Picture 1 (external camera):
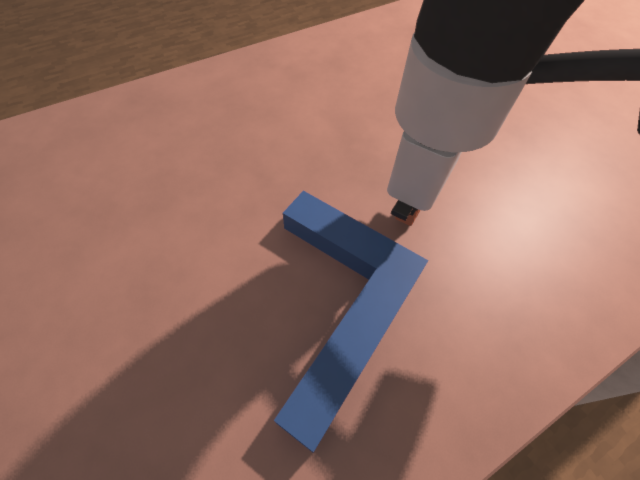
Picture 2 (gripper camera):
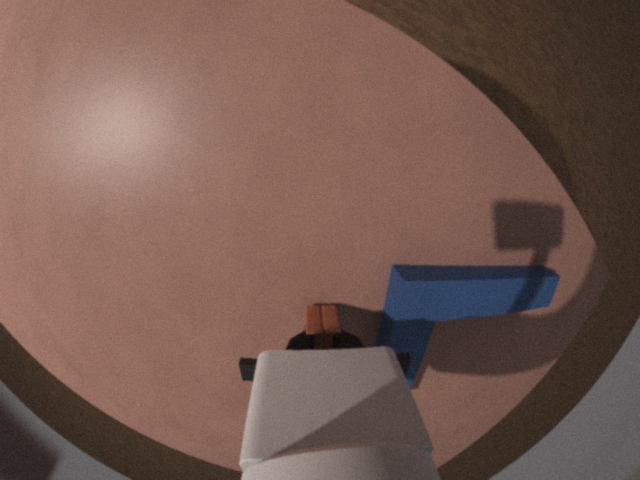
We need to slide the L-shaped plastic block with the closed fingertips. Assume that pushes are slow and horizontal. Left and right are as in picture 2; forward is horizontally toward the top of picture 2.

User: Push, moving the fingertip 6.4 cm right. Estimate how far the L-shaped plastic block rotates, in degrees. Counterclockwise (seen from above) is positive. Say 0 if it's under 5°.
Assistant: 0
